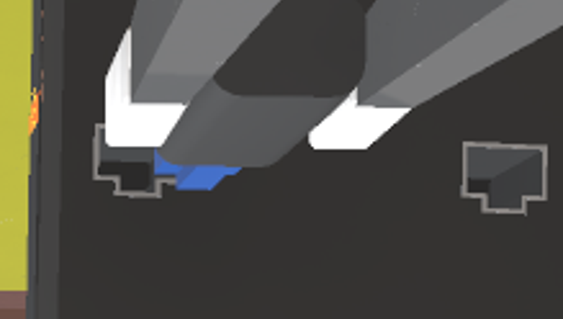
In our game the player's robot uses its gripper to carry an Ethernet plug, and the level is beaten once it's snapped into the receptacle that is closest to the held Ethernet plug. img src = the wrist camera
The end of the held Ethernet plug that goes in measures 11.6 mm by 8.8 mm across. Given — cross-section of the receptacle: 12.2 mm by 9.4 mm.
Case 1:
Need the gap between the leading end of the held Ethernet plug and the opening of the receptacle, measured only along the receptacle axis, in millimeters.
8 mm
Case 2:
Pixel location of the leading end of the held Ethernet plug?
(194, 151)
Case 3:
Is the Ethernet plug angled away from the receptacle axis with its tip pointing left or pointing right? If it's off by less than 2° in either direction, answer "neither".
right
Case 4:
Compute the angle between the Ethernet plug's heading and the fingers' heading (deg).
2.7°
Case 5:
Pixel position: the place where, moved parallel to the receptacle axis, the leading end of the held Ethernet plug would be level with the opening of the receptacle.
(178, 167)
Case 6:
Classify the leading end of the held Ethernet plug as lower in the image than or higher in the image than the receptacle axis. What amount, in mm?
lower, 2 mm
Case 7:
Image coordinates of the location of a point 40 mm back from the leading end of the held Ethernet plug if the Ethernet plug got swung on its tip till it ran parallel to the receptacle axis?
(303, 39)
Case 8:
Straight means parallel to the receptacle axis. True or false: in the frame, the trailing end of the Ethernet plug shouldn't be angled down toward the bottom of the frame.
True
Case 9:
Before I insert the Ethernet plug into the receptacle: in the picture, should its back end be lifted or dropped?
Lifted
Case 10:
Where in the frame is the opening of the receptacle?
(138, 153)
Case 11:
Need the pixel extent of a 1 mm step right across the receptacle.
6.5
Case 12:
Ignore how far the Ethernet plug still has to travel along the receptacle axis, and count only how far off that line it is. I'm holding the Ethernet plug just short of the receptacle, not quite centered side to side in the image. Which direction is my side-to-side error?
Rightward.
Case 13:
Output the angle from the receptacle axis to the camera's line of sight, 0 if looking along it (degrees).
23.1°
